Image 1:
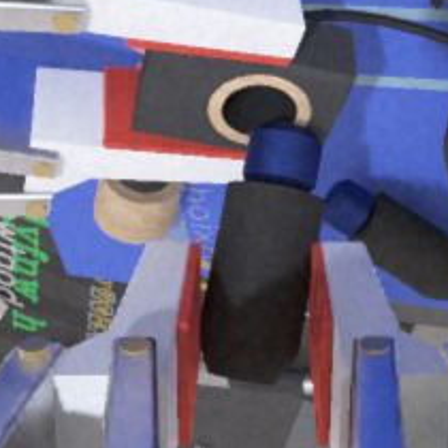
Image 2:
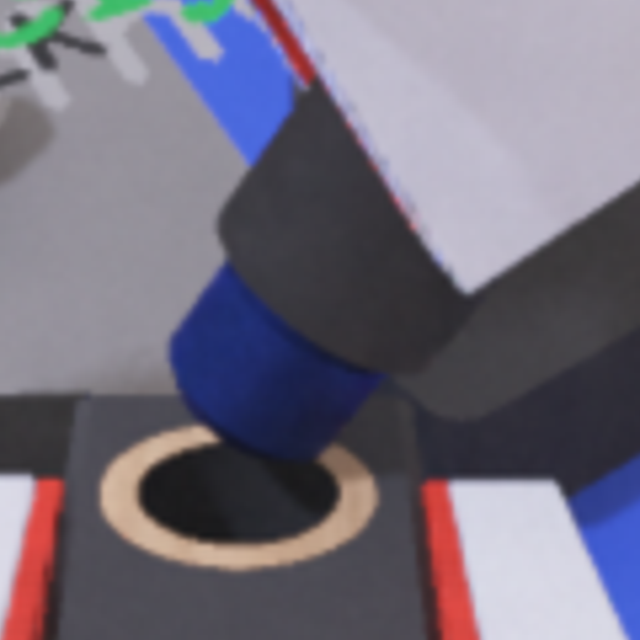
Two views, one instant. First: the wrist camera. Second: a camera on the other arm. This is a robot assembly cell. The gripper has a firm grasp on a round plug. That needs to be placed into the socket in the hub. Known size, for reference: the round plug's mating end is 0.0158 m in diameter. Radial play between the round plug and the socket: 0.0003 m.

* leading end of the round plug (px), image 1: [288, 128]
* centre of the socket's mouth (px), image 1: [259, 111]
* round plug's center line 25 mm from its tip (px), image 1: [266, 244]
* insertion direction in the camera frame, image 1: [-0.02, -0.72, 0.69]
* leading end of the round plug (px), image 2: [234, 412]
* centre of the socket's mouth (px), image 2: [238, 491]
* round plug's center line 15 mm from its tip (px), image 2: [335, 275]
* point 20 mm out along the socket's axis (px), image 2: [240, 264]
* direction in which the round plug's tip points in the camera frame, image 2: [-0.54, 0.76, 0.35]
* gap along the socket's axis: 3.6 mm
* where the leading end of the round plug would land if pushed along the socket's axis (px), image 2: [234, 451]
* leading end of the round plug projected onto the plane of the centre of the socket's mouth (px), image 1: [288, 115]
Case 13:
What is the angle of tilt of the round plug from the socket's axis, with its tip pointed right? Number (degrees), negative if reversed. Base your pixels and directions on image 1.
11
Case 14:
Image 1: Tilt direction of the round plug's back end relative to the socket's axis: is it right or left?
left
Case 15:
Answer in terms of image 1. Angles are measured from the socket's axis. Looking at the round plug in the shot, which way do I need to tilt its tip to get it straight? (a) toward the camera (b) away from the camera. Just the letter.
b
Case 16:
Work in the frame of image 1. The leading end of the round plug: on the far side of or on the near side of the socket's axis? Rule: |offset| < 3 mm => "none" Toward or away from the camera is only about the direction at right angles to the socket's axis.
none
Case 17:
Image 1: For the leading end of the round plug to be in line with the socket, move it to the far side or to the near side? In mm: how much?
near side, 1.4 mm
